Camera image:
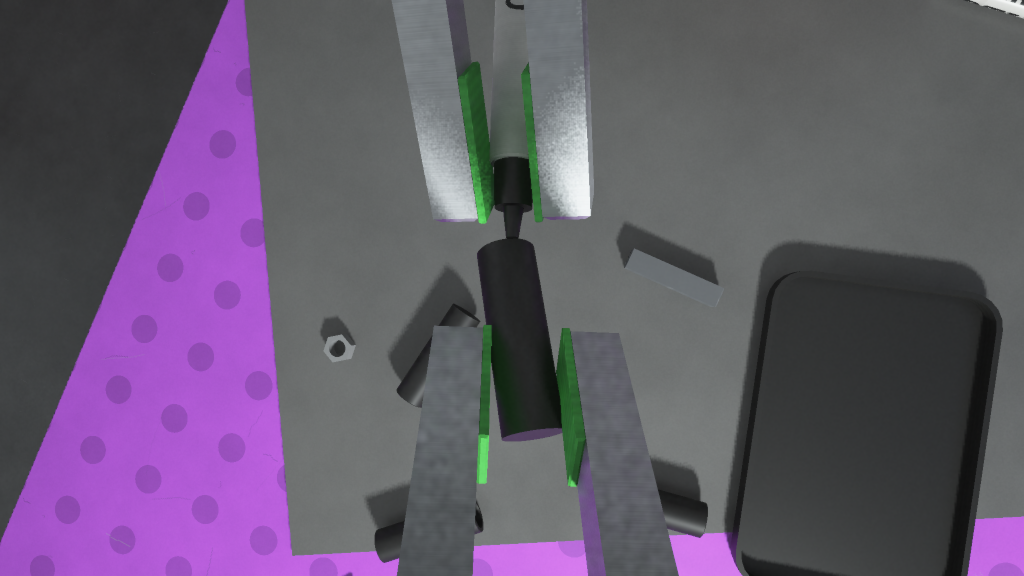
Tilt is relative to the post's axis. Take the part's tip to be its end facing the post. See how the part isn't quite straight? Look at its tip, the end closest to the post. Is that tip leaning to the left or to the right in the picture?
Left
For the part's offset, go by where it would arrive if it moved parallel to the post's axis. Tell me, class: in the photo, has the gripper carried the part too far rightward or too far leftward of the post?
It has carried it too far leftward.
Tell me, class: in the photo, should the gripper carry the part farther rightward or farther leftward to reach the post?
It should carry it farther rightward.
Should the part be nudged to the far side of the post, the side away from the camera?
No
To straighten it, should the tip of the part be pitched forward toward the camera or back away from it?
The tip should be pitched forward toward the camera.
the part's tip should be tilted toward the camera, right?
yes
